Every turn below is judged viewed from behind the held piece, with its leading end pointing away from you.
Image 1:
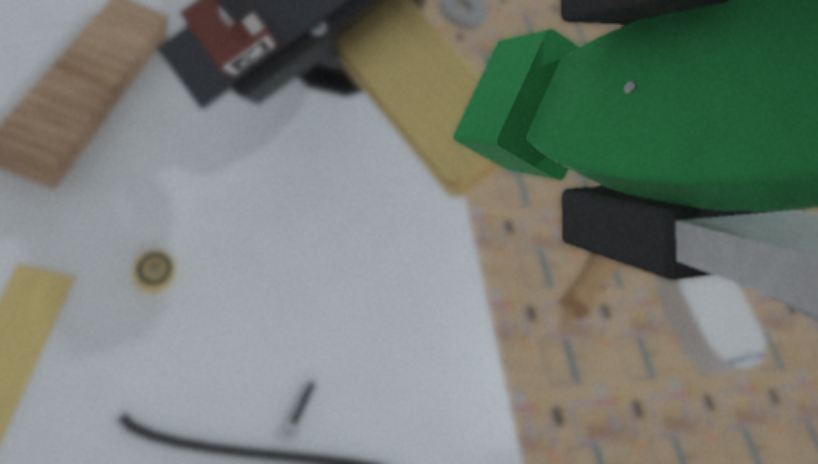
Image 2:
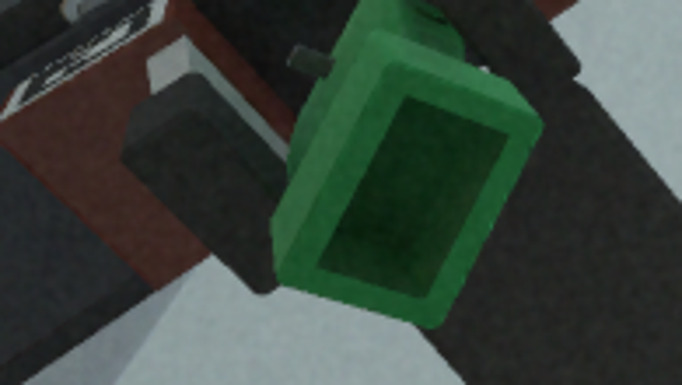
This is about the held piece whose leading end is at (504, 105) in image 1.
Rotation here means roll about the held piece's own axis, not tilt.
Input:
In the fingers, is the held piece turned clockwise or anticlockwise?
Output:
Clockwise

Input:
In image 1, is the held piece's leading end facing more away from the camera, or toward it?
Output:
Away

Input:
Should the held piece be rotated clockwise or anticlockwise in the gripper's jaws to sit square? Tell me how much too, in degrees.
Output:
Anticlockwise, 28°
